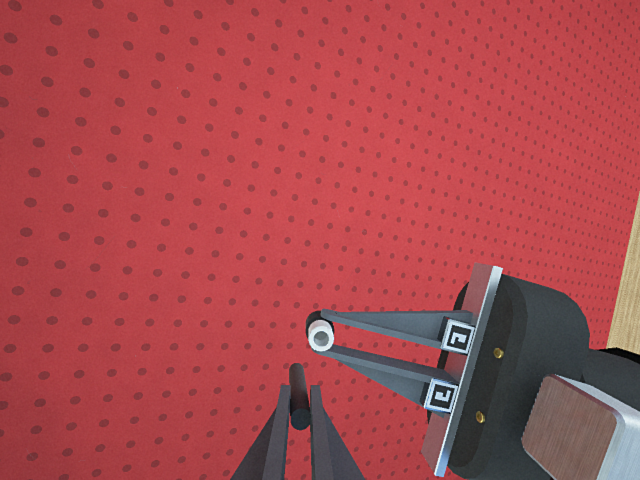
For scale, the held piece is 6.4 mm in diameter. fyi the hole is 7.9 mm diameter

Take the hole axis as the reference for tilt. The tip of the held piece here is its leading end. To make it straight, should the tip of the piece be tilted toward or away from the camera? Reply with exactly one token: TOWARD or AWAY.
TOWARD
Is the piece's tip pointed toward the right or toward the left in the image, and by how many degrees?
Toward the left, 4°
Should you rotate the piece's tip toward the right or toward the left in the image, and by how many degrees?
Toward the right, 4°
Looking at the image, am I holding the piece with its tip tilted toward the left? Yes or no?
Yes
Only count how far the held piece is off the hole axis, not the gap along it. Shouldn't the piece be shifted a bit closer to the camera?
Yes
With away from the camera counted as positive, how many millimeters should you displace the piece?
-5 mm
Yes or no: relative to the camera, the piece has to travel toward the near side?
Yes
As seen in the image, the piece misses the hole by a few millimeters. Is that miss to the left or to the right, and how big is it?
To the left, 12 mm
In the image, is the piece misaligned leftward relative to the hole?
Yes
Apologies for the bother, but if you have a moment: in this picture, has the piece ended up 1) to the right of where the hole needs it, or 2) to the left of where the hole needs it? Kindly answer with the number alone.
2
